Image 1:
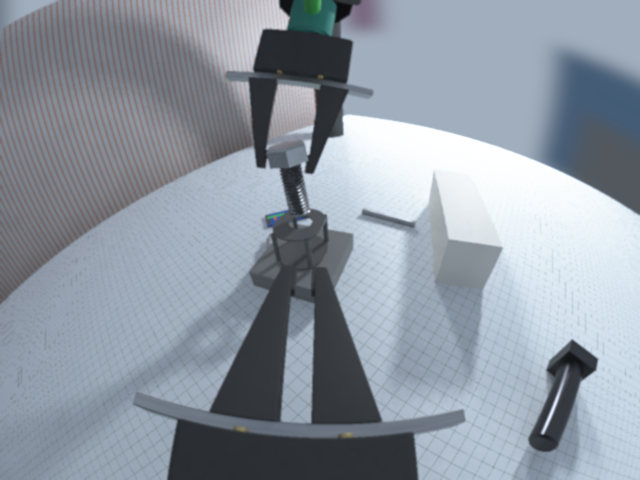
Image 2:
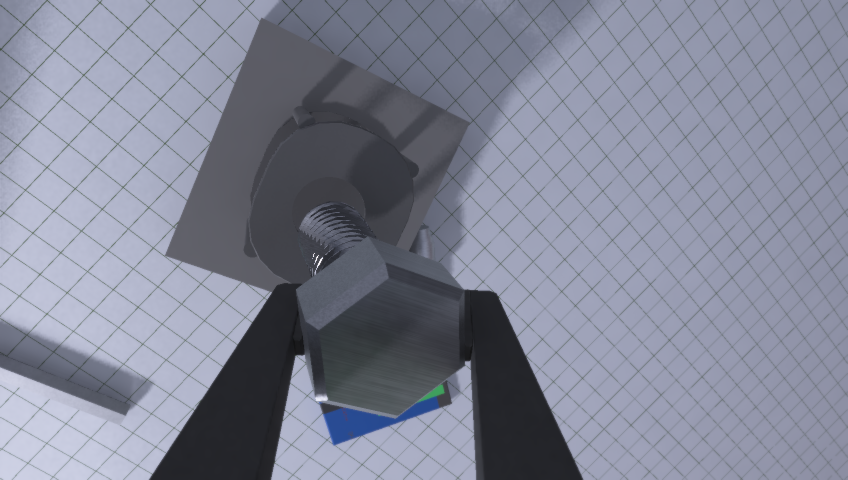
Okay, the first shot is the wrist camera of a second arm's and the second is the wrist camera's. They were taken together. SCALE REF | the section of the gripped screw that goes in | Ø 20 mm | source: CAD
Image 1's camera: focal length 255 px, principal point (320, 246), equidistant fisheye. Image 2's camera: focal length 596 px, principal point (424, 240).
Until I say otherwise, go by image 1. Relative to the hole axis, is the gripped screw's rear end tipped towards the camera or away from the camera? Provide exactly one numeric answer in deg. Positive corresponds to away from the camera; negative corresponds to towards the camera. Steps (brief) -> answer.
If it were straight, the gripped screw would be seen about 58° from end-on
It's seen about 65° from end-on
Its rear end leans 65 - 58 = 7° away from the camera, so its tip points towards the camera
Answer: 7
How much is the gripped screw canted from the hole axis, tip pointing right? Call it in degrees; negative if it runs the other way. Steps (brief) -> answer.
Tip at (299, 212)
50 mm back along its center line: (288, 159)
If it were straight, that would be at (292, 160)
The difference has a component of 4.2 px left
At about 1.22 px/mm, that's 4.2 / 1.22 = 3.4 mm
Its rear end leans asin(3.4 / 50) = 4° that way, so its tip points right
Answer: 4
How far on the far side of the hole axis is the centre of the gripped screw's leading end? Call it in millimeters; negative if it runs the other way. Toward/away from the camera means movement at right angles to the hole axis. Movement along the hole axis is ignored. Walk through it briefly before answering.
Image 1: tip at (299, 212), hole at (300, 221)
Image 2: tip at (332, 233), hole at (329, 213)
Let g be the gap along the axis, d the offset away from image 1's camera, and s the offset to the right in image 1
s ≈ 0.5 mm
In image 1 it looks 8.7 mm out along the axis: 0.83 g + 0.55 d = 8.7
In image 2 it looks 5.5 mm out along the axis: 0.26 g + 0.93 d - 0.27 s = 5.5
Solving: g = 7.9 mm, d = 3.8 mm
Answer: 3.8
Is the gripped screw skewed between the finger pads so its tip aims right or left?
Right
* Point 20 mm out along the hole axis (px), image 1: (297, 203)
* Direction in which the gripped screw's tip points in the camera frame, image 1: [0.16, 0.82, 0.56]
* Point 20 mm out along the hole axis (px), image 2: (337, 231)
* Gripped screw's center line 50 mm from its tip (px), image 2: (376, 317)
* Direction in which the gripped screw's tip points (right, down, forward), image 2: [-0.32, -0.37, 0.87]
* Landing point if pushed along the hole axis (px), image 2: (329, 225)
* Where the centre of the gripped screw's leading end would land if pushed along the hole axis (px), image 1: (300, 219)
